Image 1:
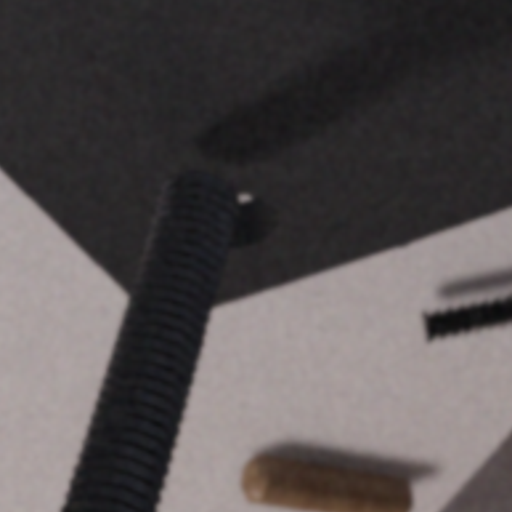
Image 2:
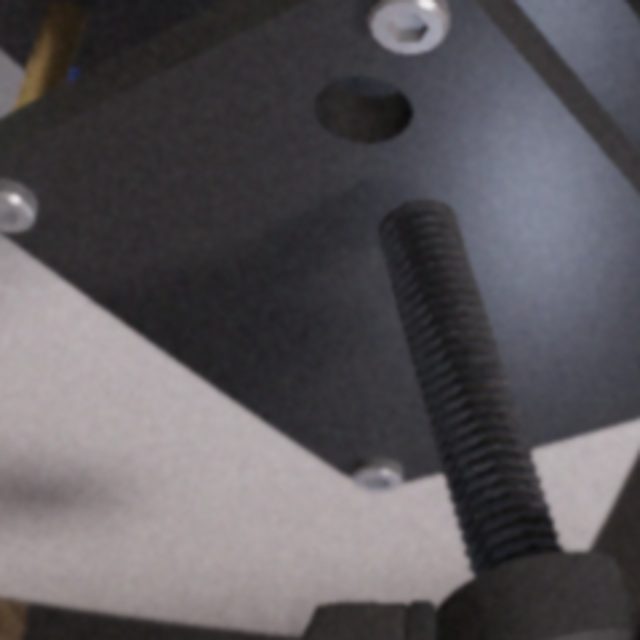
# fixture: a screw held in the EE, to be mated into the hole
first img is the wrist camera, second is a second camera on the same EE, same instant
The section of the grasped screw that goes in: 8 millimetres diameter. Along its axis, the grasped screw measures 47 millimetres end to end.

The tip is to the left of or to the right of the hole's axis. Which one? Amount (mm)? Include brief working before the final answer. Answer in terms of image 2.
Tip at (416, 224), hole at (363, 110)
Gap along the axis ≈ 4.8 mm
Pushed straight in, it lands at (419, 186)
Its miss has a component of 63.0 px to the right
Scale that way ≈ 10.41 px/mm
Offset = 63.0 / 10.41 = 6.1 mm
Answer: right, 6.1 mm

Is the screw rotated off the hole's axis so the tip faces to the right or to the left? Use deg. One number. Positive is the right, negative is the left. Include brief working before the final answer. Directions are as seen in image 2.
Tip at (416, 224)
30 mm back along its center line: (496, 493)
If it were straight, that would be at (397, 506)
The difference has a component of 96.8 px to the right
At about 11.93 px/mm, that's 96.8 / 11.93 = 8.1 mm
Its tail end leans asin(8.1 / 30) = 16° that way, so its tip points to the left
Answer: -16

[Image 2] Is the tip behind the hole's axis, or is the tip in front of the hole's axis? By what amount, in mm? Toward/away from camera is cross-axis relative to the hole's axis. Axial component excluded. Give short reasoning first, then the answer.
Image 2: tip at (416, 224), hole at (363, 110)
Image 1: tip at (202, 195), hole at (234, 222)
Let g be the gap along the axis, d the offset away from image 2's camera, and s the offset to the right in image 2
s ≈ 6.0 mm
In image 2 it looks 10.3 mm out along the axis: 0.74 g + 0.67 d - 0.02 s = 10.3
In image 1 it looks -2.9 mm out along the axis: 0.81 g - 0.57 d - 0.17 s = -2.9
Solving: g = 4.9 mm, d = 10.2 mm
Answer: behind, 10.2 mm

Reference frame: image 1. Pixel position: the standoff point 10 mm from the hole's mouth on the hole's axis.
(241, 302)

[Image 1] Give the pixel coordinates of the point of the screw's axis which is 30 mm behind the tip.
(122, 467)

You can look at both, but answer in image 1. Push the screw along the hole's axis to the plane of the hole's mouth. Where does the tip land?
(199, 156)
